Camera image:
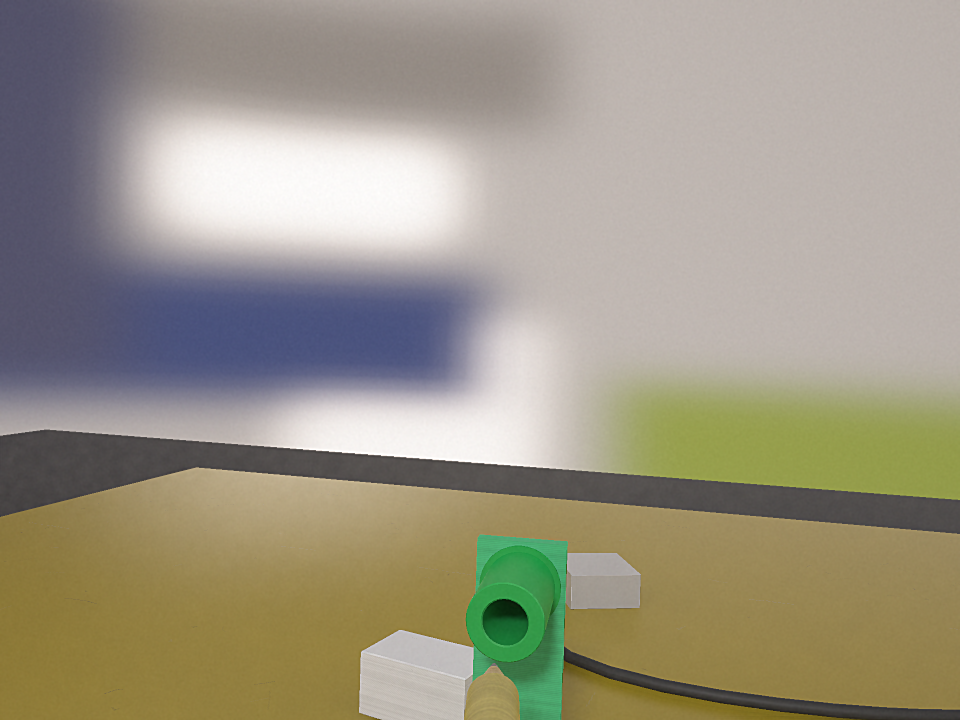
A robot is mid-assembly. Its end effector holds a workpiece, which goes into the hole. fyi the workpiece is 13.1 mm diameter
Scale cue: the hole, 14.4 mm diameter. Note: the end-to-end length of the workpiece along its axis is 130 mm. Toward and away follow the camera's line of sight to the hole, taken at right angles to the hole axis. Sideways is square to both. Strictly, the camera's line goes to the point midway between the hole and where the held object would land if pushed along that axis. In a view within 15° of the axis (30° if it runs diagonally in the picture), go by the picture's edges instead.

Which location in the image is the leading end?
(494, 665)

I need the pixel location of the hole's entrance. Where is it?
(505, 622)

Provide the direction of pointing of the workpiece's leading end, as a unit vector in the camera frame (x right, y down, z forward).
[0.03, 0.01, 1.00]

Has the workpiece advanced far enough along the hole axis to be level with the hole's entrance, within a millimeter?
no

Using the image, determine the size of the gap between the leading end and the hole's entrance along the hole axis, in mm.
26.7 mm

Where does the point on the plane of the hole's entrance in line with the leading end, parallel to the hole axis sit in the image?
(507, 630)

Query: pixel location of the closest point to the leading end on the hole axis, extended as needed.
(490, 657)

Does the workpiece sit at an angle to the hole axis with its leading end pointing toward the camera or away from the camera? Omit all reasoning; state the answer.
away

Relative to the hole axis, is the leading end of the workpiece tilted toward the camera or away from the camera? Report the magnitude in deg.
away, 5°

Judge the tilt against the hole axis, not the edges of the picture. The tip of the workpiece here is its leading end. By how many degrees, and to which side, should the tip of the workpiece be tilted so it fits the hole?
7° to the right

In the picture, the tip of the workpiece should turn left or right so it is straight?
right

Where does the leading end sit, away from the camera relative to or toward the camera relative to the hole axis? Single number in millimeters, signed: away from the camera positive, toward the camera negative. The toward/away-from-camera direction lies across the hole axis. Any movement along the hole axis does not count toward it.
1.8

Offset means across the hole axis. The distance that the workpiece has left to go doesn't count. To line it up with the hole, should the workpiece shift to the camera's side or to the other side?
the camera's side
